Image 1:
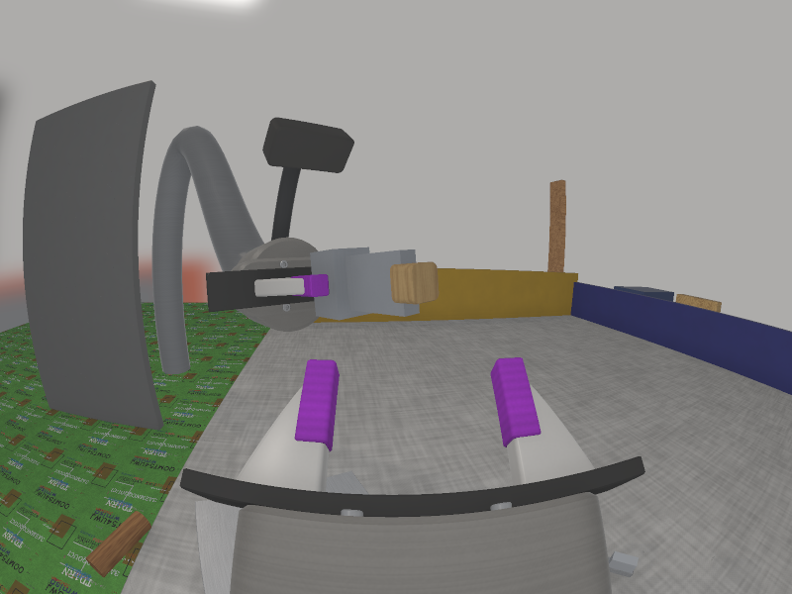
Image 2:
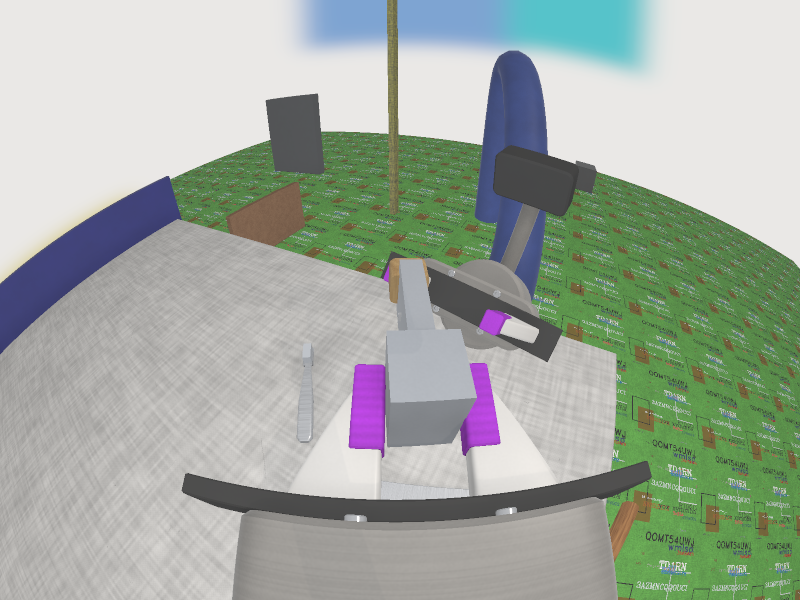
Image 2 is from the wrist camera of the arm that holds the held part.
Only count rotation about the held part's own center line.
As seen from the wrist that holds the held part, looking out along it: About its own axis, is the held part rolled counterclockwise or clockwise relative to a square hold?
Clockwise
